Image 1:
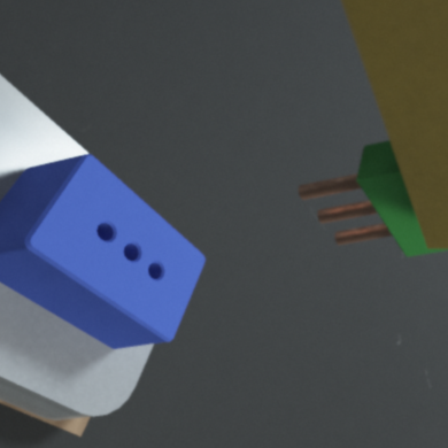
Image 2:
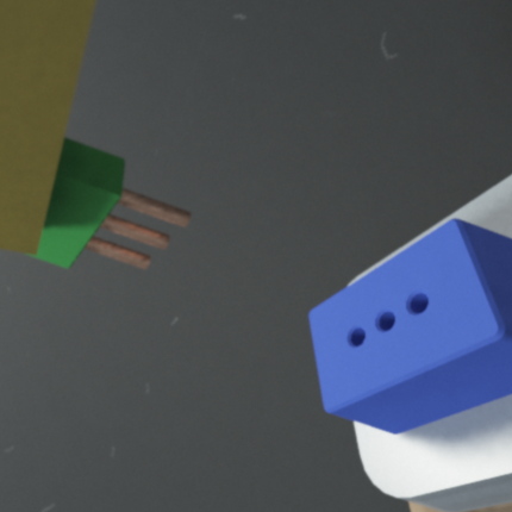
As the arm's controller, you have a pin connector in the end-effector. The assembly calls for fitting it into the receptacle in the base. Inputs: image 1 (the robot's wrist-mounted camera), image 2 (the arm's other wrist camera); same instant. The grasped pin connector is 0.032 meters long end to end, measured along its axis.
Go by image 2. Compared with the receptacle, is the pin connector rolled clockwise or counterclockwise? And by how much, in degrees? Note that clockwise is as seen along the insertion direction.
0 degrees
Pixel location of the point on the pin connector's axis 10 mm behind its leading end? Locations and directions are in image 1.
(388, 203)
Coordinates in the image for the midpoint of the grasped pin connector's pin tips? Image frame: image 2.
(165, 242)
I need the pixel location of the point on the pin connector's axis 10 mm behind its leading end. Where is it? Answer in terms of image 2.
(92, 216)
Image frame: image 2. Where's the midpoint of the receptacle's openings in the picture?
(385, 320)
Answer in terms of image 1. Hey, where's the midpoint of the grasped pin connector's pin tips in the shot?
(321, 216)
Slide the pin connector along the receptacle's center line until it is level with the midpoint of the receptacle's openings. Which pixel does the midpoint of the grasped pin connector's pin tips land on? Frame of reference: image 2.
(385, 319)
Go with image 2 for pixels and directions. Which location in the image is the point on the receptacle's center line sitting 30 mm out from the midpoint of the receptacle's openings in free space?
(174, 246)
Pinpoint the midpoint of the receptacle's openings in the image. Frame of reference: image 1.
(132, 251)
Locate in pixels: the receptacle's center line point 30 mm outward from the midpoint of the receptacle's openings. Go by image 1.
(313, 218)
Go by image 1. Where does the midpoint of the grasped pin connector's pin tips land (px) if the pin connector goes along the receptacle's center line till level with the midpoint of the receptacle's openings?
(132, 251)
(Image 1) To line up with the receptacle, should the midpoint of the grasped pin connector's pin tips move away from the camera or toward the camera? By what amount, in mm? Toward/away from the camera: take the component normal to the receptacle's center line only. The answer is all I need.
away, 0.1 mm
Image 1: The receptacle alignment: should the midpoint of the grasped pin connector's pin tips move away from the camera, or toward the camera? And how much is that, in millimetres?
away, 0.1 mm
